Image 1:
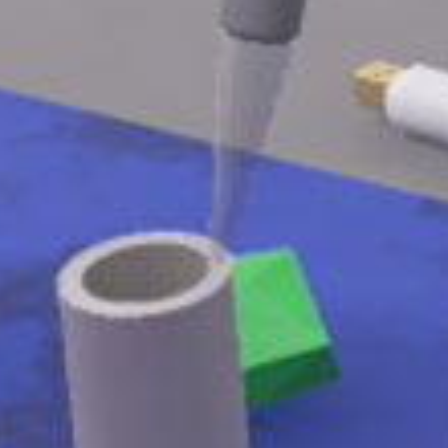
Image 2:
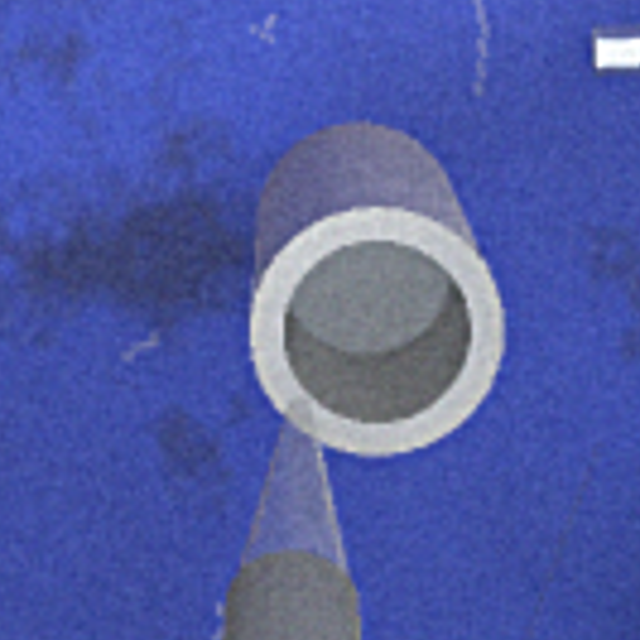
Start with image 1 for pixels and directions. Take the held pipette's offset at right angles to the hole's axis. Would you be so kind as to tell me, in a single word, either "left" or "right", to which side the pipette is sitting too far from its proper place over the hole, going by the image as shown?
right
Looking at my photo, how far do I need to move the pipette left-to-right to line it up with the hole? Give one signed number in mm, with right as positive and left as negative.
-8.4 mm
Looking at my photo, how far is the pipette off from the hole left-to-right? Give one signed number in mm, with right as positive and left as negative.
+8.4 mm
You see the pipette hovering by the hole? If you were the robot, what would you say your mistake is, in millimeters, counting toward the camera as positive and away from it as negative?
+2.4 mm
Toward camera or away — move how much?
2.4 mm away from the camera.
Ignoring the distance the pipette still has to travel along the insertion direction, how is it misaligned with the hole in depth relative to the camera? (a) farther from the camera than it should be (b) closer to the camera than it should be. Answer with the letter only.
b
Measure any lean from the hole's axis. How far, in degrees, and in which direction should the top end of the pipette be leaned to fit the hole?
15° to the left
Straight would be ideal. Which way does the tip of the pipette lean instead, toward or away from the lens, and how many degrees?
Toward the lens, 8°
